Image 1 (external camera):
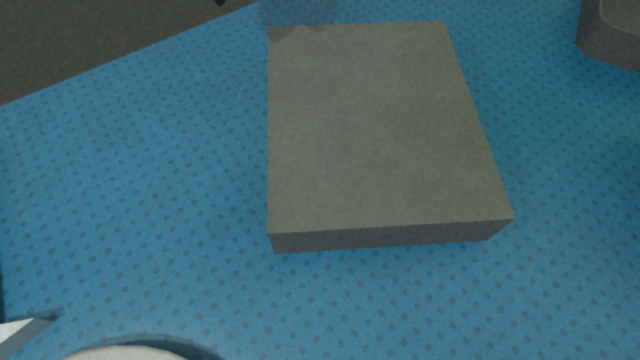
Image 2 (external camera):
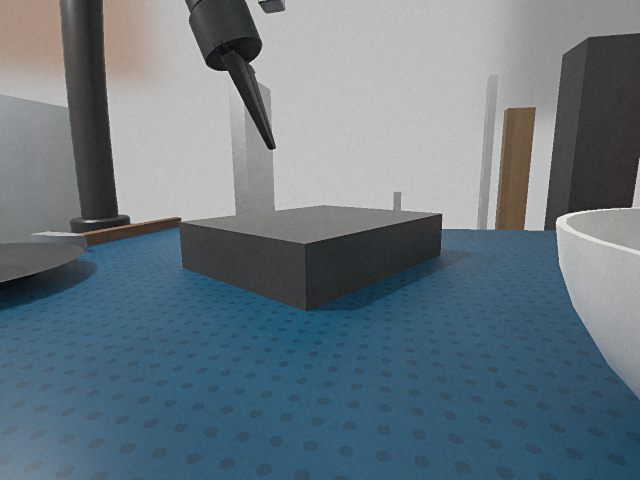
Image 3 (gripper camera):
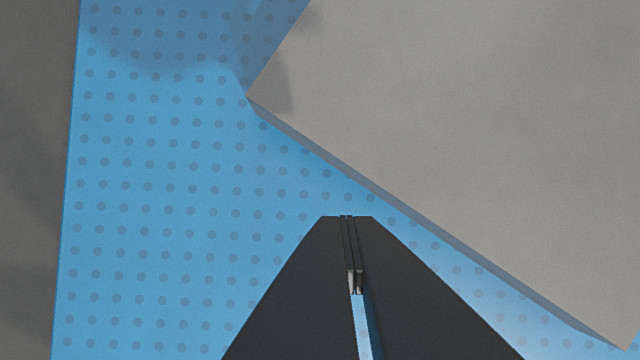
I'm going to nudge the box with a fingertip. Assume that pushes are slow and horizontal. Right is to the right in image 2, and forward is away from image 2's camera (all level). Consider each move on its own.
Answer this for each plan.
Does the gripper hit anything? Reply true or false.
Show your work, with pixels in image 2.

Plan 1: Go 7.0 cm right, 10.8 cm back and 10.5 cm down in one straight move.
Path of the gripper's tip: (272, 149) to (330, 246)
Height above the table: 12.2 cm to 1.7 cm
After 11.8 cm, a finger hits the box at (308, 214).
Answer: true

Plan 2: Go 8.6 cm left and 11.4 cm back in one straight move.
Path of the gripper's tip: (272, 149) to (167, 142)
Height above the table: 12.2 cm to 12.2 cm
Nothing is in the way.
Answer: false

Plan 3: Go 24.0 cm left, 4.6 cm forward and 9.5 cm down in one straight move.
Path of the gripper's tip: (272, 149) to (114, 220)
Height above the table: 12.2 cm to 2.7 cm
Nothing is in the way.
Answer: false

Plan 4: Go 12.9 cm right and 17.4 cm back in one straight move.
Path of the gripper's tip: (272, 149) to (406, 132)
Height above the table: 12.2 cm to 12.2 cm
Nothing is in the way.
Answer: false
